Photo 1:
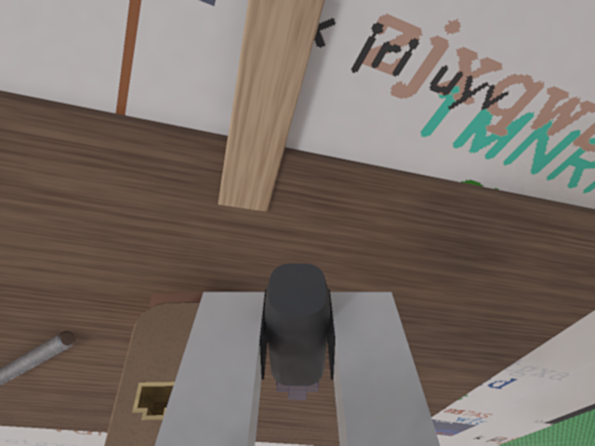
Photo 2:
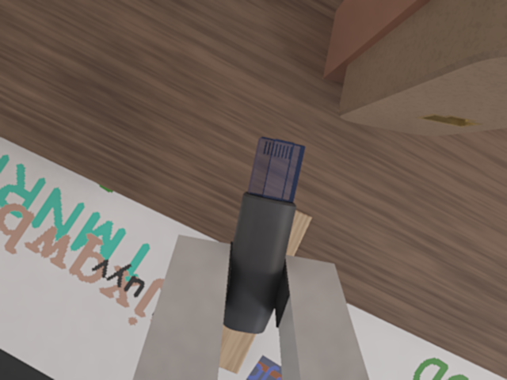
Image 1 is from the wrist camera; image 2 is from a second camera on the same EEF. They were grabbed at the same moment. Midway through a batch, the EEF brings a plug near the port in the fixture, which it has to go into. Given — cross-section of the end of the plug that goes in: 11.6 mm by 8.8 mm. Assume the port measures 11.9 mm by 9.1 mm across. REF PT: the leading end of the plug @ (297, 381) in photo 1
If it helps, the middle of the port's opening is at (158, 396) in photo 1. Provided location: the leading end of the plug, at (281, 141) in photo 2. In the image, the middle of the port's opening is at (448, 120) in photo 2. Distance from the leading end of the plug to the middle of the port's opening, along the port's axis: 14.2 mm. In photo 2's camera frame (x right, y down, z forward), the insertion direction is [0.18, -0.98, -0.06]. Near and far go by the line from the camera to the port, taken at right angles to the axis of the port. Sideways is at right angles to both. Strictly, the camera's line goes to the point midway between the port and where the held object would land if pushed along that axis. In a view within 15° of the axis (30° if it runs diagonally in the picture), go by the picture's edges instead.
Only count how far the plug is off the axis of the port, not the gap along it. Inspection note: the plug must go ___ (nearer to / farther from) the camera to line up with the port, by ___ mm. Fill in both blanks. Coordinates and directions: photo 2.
Farther from, 16.1 mm

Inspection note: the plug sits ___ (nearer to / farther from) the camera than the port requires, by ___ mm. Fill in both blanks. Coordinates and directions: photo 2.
Nearer to, 16.1 mm

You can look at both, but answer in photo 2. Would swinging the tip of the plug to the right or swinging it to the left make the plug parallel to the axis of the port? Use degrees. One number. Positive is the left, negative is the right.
+1

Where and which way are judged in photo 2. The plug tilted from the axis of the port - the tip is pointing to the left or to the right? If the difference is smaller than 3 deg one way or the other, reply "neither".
neither

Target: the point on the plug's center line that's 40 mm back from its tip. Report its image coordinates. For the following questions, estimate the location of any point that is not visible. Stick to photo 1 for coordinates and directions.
(297, 311)

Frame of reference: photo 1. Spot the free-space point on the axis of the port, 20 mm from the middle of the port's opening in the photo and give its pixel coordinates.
(139, 371)

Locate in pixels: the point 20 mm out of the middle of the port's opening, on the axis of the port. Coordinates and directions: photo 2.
(432, 192)

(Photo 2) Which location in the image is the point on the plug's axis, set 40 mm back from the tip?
(250, 288)

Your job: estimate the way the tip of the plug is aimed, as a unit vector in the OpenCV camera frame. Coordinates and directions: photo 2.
[0.21, -0.98, -0.06]

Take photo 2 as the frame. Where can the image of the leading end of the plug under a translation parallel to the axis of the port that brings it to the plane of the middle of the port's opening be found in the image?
(291, 87)

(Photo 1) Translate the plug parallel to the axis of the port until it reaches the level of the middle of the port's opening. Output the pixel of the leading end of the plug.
(298, 398)

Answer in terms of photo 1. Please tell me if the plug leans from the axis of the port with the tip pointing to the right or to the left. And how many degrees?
Left, 1 deg
